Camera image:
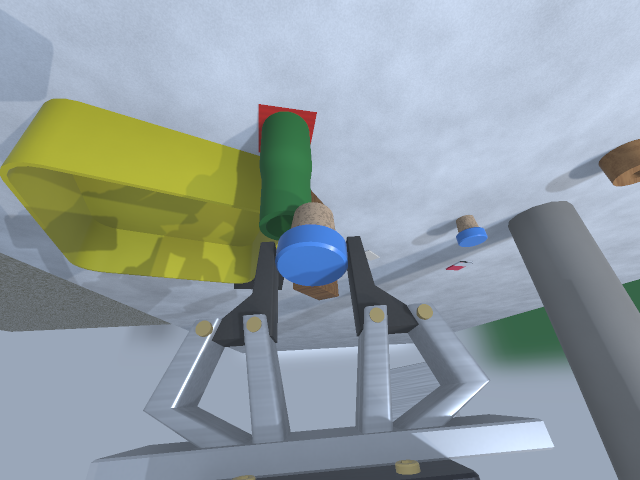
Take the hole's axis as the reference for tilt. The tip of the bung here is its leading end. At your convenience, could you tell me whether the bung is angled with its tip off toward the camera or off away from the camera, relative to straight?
Away
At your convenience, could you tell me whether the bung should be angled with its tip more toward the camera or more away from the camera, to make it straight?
Toward
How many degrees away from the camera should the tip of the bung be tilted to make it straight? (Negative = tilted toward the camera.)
-10°
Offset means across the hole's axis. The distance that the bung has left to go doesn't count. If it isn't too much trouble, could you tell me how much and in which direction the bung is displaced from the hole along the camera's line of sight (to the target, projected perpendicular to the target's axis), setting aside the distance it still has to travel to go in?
13.8 mm toward the camera
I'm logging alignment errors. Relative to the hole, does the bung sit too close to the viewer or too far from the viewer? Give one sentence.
It sits too close to the viewer.
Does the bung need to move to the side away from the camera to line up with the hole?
Yes
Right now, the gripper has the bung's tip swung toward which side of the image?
Right
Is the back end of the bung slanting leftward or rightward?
It slants leftward.
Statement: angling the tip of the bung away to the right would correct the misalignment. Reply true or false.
false
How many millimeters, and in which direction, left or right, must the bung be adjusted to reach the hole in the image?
12.8 mm, left
